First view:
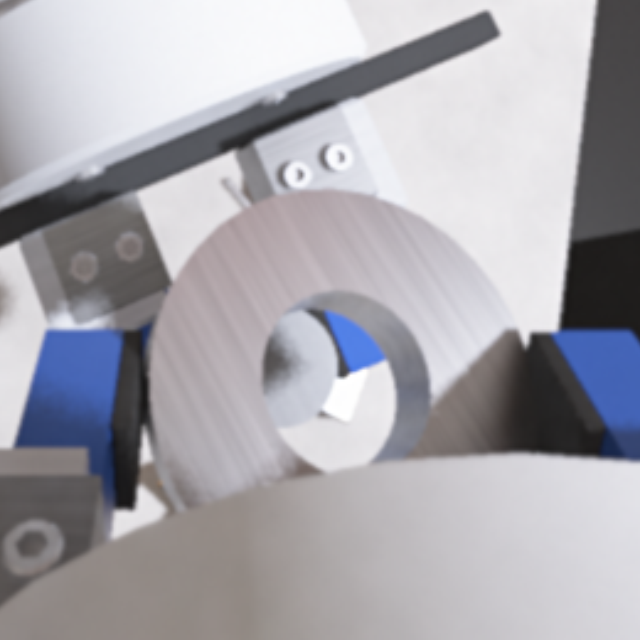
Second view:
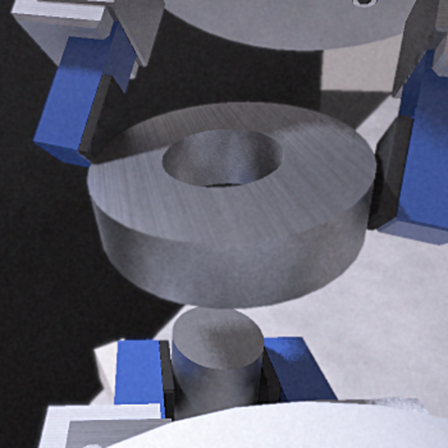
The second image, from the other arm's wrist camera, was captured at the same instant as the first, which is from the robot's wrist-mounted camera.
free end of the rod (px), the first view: (280, 365)
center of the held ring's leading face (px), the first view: (319, 389)
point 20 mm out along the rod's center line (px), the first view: (305, 378)
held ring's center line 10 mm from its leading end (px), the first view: (341, 381)
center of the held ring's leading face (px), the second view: (224, 212)
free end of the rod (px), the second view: (217, 334)
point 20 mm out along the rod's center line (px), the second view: (222, 250)
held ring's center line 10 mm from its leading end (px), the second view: (221, 165)
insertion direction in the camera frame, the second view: [0.02, 0.92, 0.38]
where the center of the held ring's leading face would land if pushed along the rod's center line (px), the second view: (216, 332)
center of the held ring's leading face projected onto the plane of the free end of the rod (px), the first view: (282, 369)

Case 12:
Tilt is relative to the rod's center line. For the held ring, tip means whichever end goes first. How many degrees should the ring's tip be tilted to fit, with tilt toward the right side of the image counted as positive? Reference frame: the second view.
-6°

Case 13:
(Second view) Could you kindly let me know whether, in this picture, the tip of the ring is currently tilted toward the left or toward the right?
The tip is tilted toward the right.

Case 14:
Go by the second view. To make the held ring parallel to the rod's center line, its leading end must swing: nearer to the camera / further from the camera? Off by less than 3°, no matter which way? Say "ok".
nearer

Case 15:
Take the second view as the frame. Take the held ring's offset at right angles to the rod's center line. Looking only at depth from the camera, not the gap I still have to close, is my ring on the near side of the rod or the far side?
It's on the far side.
